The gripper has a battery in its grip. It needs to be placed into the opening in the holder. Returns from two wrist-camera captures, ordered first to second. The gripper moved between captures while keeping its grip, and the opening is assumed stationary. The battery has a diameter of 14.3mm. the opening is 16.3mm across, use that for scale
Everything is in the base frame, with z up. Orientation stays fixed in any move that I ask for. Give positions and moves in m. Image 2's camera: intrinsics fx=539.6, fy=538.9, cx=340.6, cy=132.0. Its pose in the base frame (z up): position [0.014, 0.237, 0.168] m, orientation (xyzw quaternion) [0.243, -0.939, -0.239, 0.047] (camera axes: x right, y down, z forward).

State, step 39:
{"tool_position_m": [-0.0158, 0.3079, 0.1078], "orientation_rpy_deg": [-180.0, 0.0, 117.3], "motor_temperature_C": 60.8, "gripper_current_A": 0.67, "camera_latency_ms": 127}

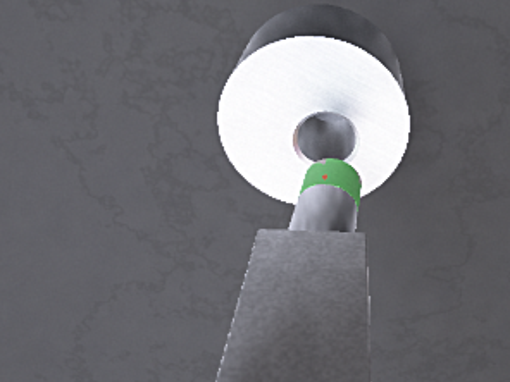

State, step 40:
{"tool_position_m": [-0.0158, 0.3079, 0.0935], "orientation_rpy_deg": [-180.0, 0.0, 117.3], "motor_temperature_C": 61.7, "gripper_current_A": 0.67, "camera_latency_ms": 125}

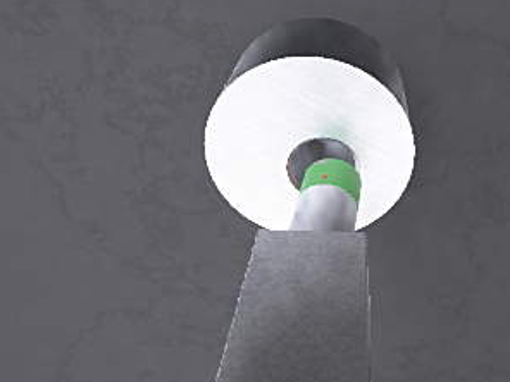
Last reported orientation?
[-180.0, 0.0, 117.3]
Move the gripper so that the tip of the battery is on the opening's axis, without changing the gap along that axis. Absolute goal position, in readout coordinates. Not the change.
[-0.0128, 0.3079, 0.0935]
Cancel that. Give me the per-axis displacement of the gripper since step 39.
[0.0000, 0.0000, -0.0143]
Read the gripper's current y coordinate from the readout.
0.3079
